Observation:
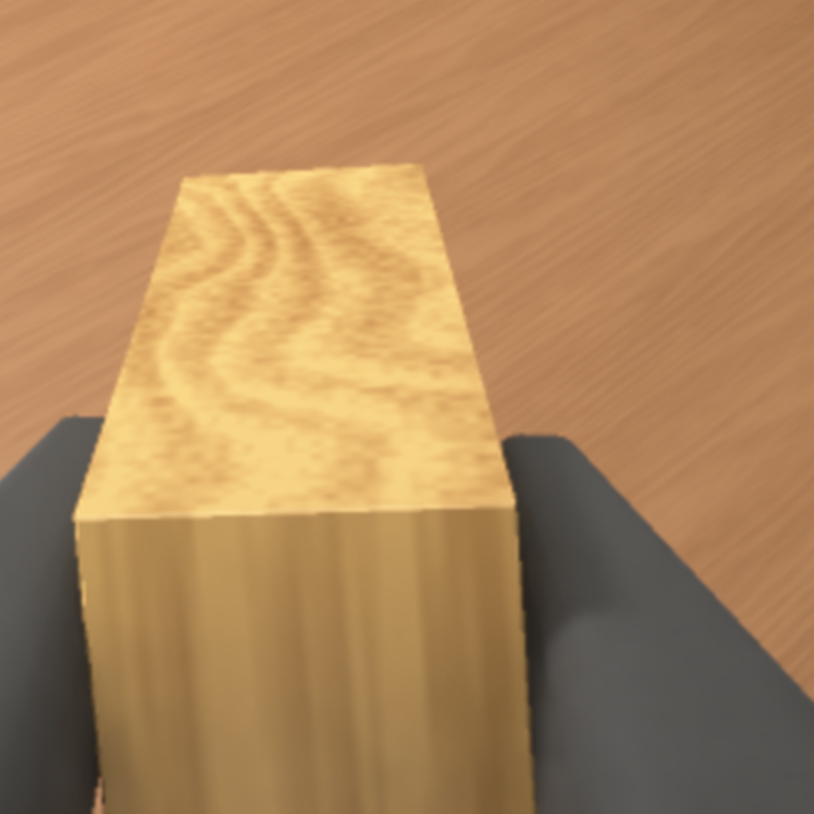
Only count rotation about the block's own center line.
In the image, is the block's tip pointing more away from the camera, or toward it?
away
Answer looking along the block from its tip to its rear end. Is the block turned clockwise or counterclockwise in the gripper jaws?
clockwise
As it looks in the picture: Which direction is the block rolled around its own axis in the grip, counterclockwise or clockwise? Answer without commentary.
counterclockwise
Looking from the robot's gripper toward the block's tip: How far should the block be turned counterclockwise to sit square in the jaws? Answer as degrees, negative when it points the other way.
-5
